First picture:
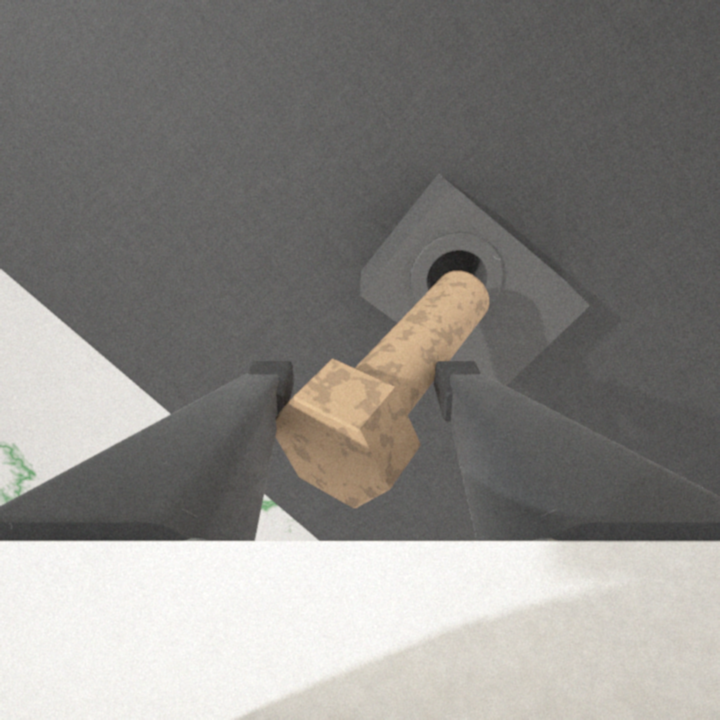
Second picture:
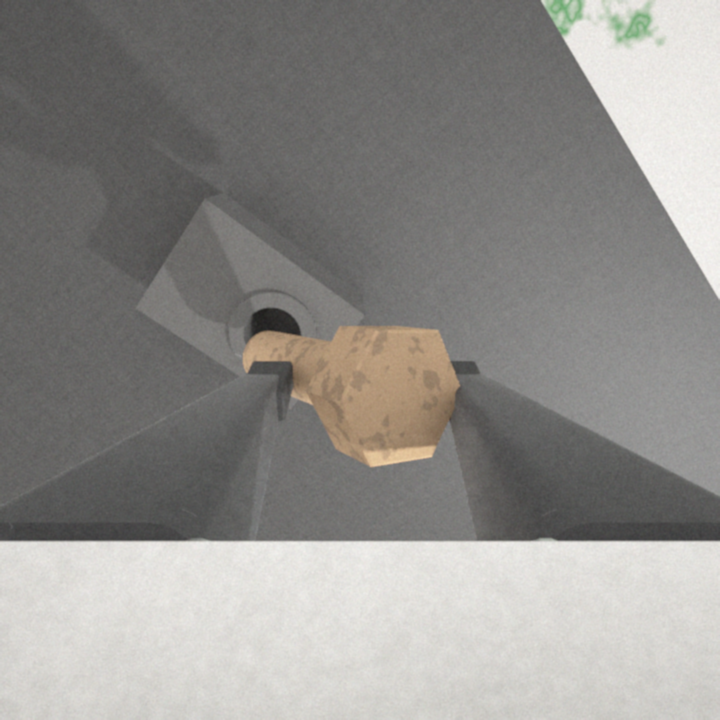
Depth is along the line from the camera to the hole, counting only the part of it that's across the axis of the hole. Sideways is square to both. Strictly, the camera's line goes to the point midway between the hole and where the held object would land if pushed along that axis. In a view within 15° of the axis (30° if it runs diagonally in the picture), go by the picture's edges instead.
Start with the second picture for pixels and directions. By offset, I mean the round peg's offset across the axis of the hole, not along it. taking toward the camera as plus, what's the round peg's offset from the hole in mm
-0.9 mm

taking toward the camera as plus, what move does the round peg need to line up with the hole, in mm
+0.9 mm

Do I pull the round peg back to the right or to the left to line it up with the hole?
left

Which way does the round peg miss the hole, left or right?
right

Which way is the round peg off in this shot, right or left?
It's off to the right.

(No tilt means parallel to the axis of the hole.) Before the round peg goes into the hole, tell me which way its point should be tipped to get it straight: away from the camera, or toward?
Toward

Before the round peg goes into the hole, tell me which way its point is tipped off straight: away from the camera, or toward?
Away

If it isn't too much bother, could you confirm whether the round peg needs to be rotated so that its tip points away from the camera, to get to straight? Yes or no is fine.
No

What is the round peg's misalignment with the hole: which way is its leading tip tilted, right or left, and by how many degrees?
Left, 23 degrees

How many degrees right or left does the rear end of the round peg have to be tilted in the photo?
23° left.
